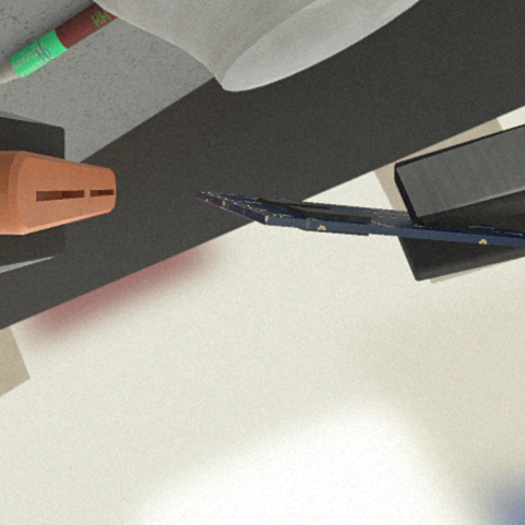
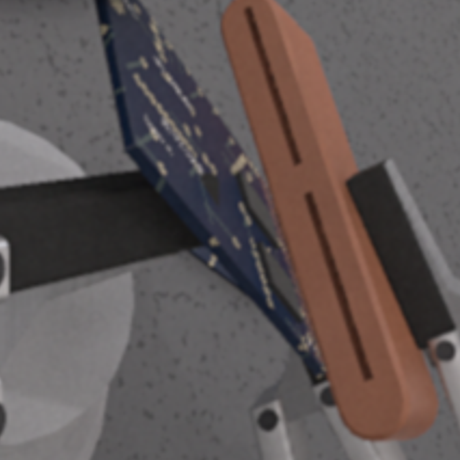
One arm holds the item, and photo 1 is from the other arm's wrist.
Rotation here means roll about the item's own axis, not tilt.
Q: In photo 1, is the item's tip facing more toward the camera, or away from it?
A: Toward

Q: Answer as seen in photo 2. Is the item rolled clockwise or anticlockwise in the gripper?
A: Anticlockwise
